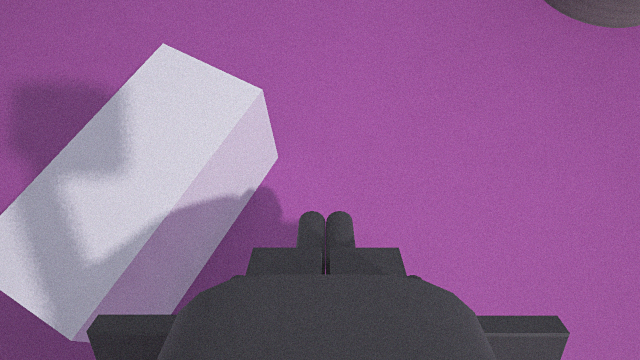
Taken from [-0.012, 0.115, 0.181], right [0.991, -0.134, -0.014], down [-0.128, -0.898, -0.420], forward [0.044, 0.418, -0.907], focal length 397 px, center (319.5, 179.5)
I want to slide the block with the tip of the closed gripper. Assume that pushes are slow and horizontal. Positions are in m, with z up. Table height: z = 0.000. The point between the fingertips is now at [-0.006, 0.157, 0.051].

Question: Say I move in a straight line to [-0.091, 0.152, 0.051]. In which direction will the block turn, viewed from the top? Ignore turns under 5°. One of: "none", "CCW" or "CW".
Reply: CW

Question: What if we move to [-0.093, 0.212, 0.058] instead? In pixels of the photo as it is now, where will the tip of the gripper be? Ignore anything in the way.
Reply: [74, 114]

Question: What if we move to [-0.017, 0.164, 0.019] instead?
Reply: [296, 237]

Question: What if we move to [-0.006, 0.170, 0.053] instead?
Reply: [320, 190]
